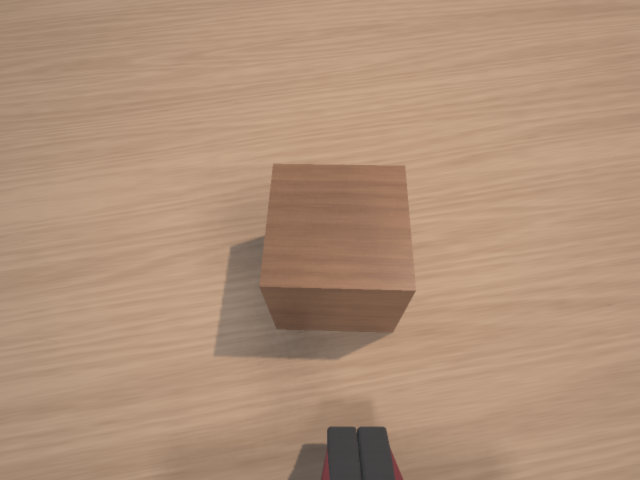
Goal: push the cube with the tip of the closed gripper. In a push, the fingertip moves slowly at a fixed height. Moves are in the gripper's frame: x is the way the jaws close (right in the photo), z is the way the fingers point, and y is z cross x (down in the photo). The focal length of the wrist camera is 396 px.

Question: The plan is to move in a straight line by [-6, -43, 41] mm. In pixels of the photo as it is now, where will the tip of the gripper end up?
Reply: [336, 276]

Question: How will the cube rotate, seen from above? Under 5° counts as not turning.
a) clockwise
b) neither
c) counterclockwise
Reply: b

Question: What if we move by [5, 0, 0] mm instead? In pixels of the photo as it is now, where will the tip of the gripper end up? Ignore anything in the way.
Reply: [372, 439]

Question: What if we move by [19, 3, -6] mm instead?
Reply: [414, 461]

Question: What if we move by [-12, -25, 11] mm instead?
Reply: [319, 354]
